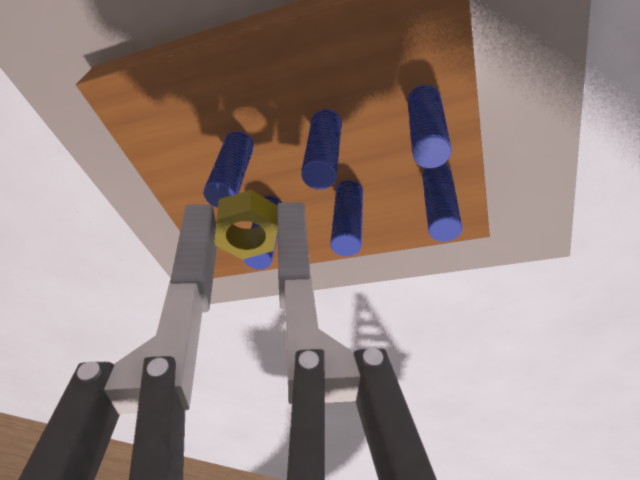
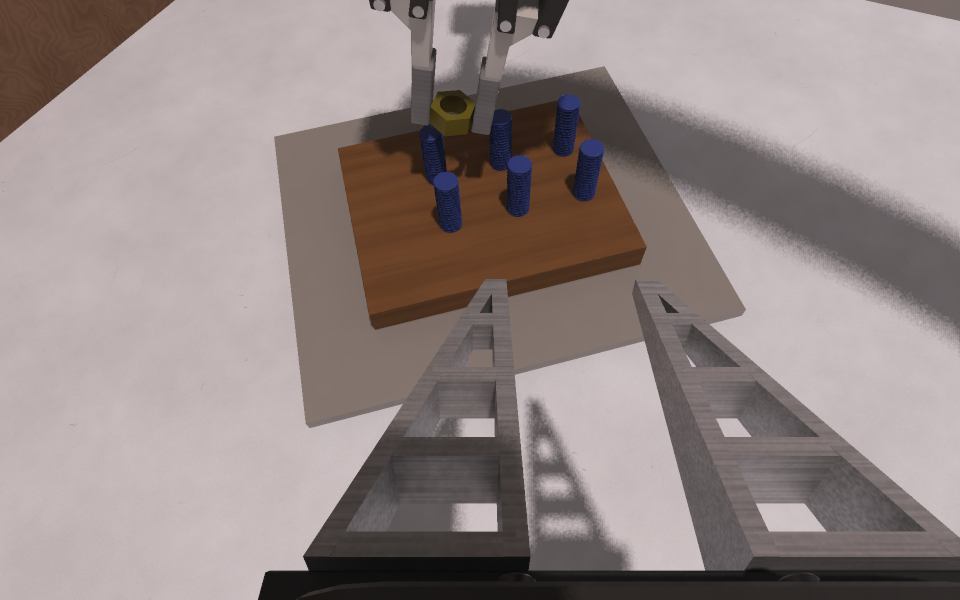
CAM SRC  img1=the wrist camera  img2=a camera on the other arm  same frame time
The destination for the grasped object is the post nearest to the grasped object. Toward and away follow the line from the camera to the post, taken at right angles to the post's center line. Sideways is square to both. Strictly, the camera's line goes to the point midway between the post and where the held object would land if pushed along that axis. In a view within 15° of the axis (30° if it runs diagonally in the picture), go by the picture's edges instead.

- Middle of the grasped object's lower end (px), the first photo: (247, 214)
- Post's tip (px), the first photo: (219, 196)
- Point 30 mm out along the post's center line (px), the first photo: (195, 260)
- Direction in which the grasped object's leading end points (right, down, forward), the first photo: [-0.08, -0.70, 0.71]
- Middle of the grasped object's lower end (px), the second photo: (451, 121)
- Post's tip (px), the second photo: (430, 131)
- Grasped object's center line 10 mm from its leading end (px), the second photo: (453, 105)
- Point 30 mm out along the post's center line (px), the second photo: (423, 82)
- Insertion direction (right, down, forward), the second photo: [0.05, 0.51, 0.86]
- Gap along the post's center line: 7.6 mm
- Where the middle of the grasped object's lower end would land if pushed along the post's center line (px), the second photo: (452, 133)
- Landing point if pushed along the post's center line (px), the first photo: (251, 200)
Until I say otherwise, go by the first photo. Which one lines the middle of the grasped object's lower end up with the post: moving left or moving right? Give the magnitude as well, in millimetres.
Left, 10.7 mm
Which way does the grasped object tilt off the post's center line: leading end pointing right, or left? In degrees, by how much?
Left, 9 degrees
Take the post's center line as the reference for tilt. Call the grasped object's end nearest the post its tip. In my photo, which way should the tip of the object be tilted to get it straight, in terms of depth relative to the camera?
Toward the camera
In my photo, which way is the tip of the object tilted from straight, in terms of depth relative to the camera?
Away from the camera
